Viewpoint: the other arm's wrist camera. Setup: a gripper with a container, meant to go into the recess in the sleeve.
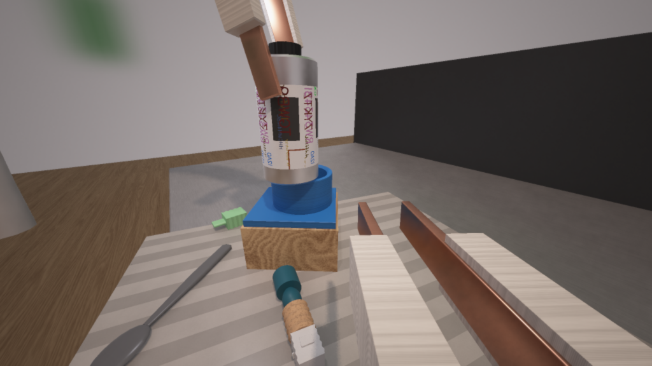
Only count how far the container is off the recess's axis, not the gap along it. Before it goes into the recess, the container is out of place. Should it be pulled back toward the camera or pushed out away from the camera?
Pushed out

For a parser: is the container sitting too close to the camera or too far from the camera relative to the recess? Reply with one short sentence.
It is too close to the camera.
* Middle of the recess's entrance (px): (301, 171)
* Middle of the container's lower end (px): (291, 176)
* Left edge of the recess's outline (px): (275, 172)
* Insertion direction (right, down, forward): [0.00, 0.93, 0.36]
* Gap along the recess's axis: 1.5 mm
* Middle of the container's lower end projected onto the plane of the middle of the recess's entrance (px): (291, 177)
